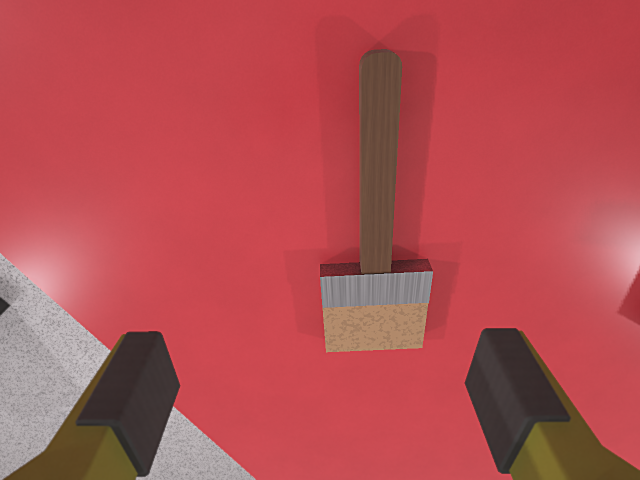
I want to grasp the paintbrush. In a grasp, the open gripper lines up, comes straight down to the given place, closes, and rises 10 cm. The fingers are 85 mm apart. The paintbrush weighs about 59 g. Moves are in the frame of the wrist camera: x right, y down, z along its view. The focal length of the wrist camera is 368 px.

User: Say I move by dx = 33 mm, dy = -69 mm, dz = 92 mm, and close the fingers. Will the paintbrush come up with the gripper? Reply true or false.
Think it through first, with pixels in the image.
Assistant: Open fingertips: (302, 174) and (461, 172)
Their height above the table: 7 mm
Way in: clear.
The fingers overlap it by 5 mm from their tips.
Width at the pads: 17 mm
Once gripped, the pads press on it head-on.
Weight: about 59 g
Center of mass: (374, 270), 66 mm horizontally from the middle of where it's gripped
The pads can hold that.
Answer: true
